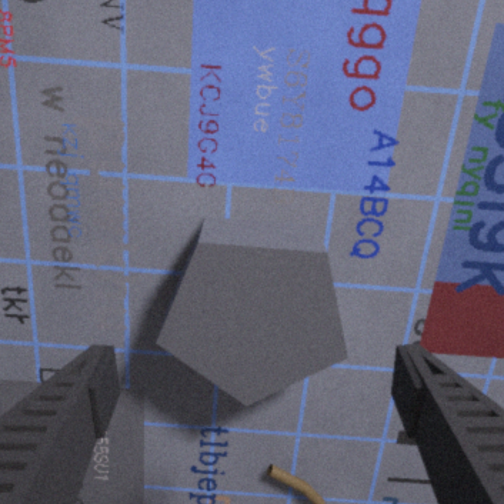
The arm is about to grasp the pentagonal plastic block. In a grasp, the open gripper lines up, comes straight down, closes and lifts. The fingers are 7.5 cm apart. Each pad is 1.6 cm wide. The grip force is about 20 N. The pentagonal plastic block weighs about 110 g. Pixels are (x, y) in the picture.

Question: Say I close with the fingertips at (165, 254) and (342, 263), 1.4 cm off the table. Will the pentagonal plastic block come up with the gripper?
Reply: Yes
